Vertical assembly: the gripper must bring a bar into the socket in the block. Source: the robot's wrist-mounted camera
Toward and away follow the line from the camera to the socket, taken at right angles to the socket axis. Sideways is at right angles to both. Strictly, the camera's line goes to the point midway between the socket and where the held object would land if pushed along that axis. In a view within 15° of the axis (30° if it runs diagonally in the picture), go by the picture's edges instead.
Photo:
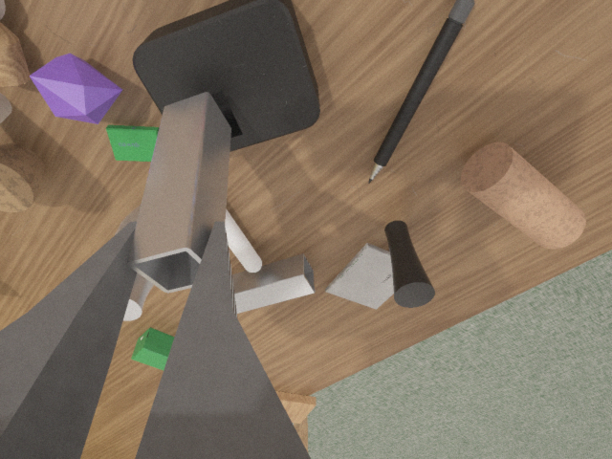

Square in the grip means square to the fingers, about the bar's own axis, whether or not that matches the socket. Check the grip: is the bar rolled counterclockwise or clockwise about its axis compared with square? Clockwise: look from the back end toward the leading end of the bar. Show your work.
Across its leading end, its midline runs from (176, 126) to (221, 111)
Square in the fingers, that would run from (173, 120) to (223, 118)
So it's rolled about 19° counterclockwise
Final answer: Counterclockwise
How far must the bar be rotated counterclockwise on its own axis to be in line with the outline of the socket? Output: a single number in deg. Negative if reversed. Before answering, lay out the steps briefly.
Across its leading end, its midline runs from (176, 126) to (221, 111)
Matched to the socket, that would run from (176, 126) to (221, 111)
So it's rolled about 0°
Final answer: 0
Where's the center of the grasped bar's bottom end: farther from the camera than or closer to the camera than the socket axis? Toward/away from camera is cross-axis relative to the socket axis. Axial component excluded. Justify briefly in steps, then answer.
Leading end at (198, 119), socket at (211, 120)
Gap along the axis ≈ 12.1 mm
Pushed straight in, it lands at (204, 106)
Its miss has a component of 10.3 px closer to the camera
Scale that way ≈ 2.07 px/mm
Offset = 10.3 / 2.07 = 5.0 mm
Final answer: Closer
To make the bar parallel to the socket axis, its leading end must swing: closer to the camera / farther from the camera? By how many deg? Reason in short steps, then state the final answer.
If it were straight, the bar would be seen about 29° from end-on
It's seen about 38° from end-on
Its back end leans 38 - 29 = 9° farther from the camera, so its leading end points closer to the camera
Final answer: Farther, 9°
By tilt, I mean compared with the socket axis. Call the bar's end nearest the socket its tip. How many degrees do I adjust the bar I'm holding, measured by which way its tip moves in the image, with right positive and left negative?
8°
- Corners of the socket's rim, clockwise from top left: (177, 106), (222, 90), (242, 134), (201, 147)
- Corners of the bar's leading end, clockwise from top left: (162, 107), (208, 90), (232, 130), (190, 144)
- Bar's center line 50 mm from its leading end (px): (184, 215)
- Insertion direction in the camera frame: [-0.01, -0.67, 0.74]
